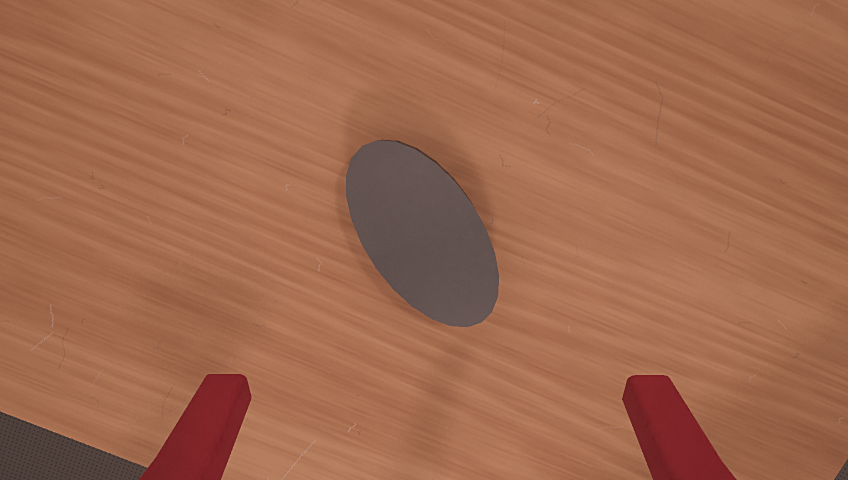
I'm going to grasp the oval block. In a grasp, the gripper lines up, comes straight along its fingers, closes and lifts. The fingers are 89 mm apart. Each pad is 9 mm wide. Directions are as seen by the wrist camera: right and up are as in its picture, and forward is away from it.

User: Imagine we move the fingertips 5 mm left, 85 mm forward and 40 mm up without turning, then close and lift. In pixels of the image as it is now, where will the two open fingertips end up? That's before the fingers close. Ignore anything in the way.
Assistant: [307, 229] and [531, 228]

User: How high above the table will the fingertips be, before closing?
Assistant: 11 mm

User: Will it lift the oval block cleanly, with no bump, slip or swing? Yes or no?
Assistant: Yes
